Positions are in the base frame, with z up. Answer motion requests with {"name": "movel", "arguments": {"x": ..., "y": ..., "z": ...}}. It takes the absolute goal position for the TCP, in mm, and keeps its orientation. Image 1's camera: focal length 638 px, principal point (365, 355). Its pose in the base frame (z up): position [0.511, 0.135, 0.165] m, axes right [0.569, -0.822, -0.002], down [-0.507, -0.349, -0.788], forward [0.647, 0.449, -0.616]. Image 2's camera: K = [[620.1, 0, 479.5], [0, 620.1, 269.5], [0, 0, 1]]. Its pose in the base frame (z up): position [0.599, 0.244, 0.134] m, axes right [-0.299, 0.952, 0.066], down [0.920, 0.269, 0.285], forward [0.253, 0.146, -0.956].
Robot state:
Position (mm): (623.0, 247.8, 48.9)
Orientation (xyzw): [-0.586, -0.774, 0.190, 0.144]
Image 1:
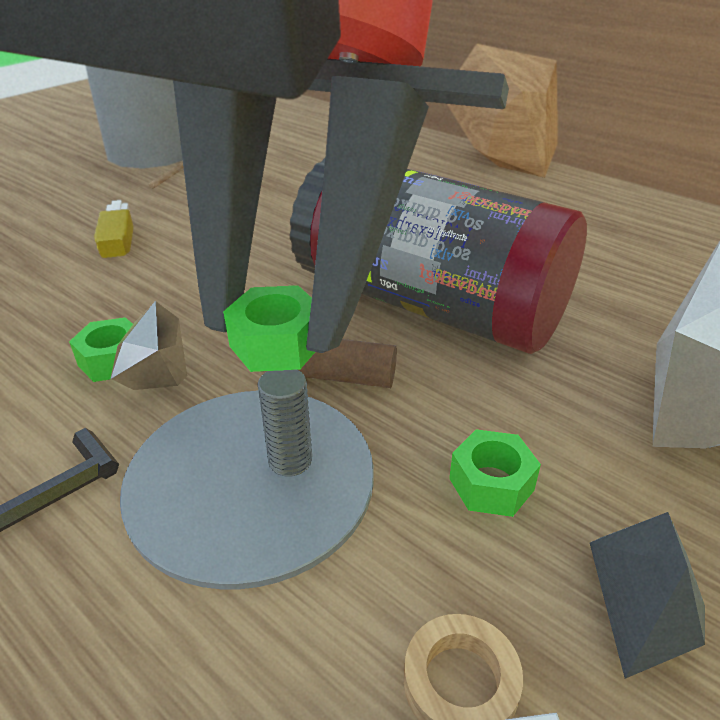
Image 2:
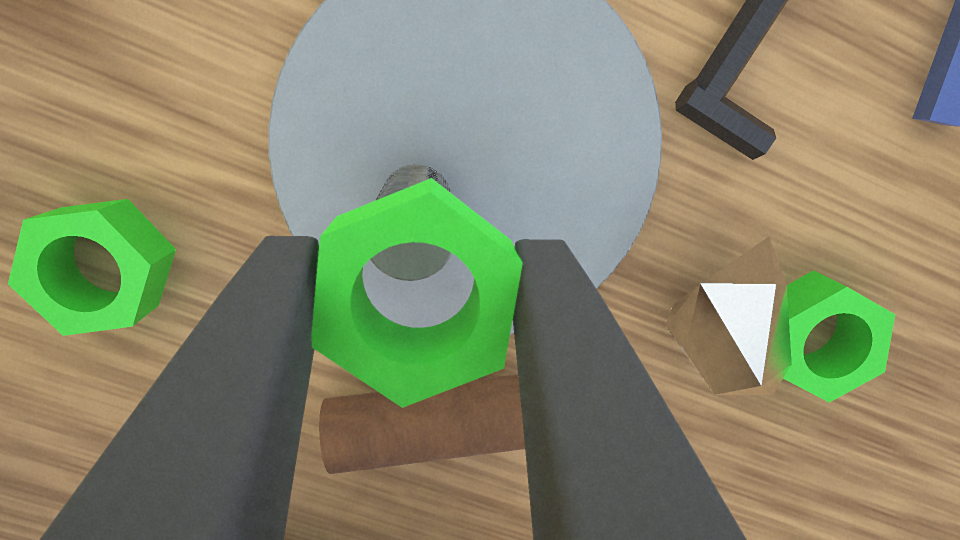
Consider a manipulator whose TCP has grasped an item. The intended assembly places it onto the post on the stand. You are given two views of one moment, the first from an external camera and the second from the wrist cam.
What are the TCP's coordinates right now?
(623.0, 247.8, 48.9)

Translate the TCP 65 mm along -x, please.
{"name": "movel", "arguments": {"x": 558.0, "y": 247.8, "z": 48.9}}

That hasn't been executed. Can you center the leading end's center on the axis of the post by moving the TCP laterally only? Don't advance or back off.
{"name": "movel", "arguments": {"x": 620.7, "y": 245.2, "z": 48.9}}
